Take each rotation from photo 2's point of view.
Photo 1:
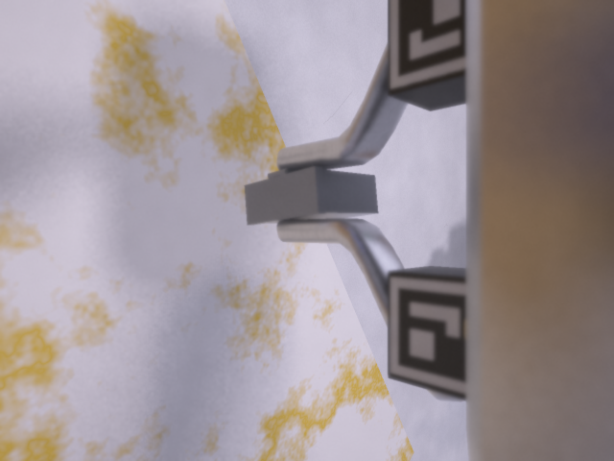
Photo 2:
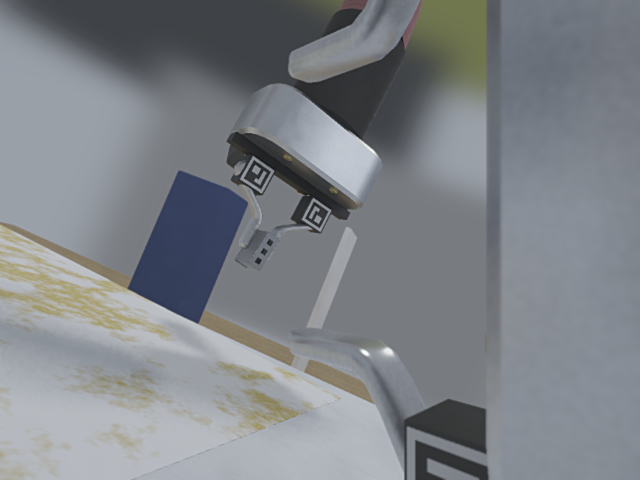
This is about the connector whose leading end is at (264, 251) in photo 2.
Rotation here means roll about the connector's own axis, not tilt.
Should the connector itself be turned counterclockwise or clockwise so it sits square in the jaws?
counterclockwise

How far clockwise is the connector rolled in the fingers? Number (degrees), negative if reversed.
5

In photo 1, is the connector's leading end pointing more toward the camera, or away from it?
away
